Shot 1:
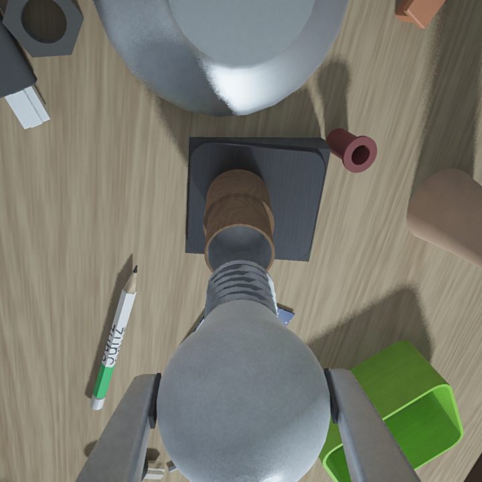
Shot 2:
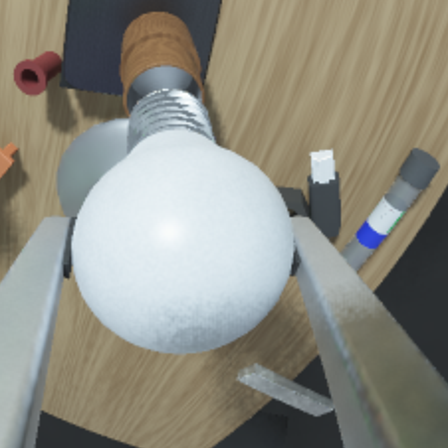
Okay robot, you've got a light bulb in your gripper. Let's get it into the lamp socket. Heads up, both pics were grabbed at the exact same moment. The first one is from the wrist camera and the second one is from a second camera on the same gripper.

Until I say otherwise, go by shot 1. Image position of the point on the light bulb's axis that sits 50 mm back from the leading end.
[243, 387]
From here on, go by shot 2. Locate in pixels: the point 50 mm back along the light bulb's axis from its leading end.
[181, 231]
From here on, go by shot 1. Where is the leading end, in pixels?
[240, 286]
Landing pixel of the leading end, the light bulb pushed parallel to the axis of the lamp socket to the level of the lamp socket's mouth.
[239, 259]
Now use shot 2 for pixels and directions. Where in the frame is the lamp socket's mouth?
[164, 100]
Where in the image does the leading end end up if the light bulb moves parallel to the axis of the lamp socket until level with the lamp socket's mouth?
[164, 94]
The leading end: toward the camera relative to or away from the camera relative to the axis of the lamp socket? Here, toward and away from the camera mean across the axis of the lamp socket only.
Toward
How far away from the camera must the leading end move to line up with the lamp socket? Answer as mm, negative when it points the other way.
2.4
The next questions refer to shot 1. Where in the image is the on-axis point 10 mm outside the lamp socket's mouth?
[239, 267]
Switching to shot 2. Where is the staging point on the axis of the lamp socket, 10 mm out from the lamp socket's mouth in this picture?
[165, 113]
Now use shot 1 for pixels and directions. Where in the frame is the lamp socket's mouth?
[239, 254]
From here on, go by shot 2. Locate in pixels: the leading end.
[168, 122]
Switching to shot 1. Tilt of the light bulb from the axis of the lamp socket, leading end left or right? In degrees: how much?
0°
